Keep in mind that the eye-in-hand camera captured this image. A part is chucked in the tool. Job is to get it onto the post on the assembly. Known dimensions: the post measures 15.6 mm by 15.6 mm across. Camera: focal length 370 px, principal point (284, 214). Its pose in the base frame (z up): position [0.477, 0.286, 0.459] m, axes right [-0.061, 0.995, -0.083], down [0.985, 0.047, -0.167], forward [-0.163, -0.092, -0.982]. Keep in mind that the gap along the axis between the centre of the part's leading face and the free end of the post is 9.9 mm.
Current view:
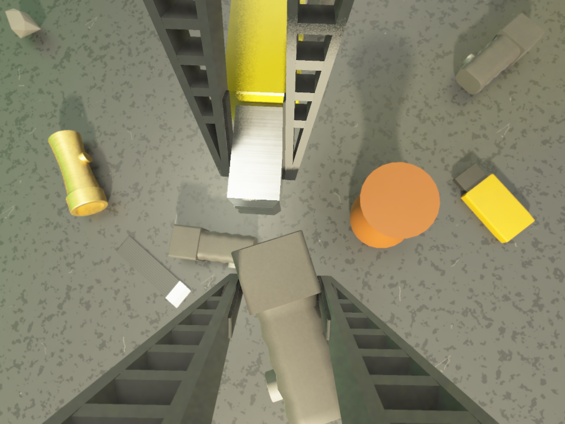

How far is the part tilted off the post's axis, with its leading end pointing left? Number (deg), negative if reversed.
21.5
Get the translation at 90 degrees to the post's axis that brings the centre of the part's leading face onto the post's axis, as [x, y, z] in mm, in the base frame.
[0.1, -5.1, -4.0]
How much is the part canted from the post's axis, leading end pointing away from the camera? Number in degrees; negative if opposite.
-4.8
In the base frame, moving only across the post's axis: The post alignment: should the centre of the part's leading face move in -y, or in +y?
-y
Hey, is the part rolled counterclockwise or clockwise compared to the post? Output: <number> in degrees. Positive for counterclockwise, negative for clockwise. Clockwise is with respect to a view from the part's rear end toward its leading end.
-2.0
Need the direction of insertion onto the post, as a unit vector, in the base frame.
[-1.00, 0.00, -0.02]
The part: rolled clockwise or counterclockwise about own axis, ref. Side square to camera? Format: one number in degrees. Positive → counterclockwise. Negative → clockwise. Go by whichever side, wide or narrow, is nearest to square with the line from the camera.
1.2
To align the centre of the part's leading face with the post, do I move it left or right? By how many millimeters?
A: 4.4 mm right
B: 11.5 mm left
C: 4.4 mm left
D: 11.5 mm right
C
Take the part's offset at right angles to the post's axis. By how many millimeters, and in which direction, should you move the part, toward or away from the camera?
4.7 mm away from the camera
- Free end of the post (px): (255, 210)
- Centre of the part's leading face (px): (267, 241)
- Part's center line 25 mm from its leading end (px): (292, 321)
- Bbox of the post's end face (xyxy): [234, 205, 274, 215]
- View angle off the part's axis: 88.9 degrees
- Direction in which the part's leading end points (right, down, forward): [-0.30, -0.95, 0.07]
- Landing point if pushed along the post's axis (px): (269, 208)
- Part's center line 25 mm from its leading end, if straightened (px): (261, 327)
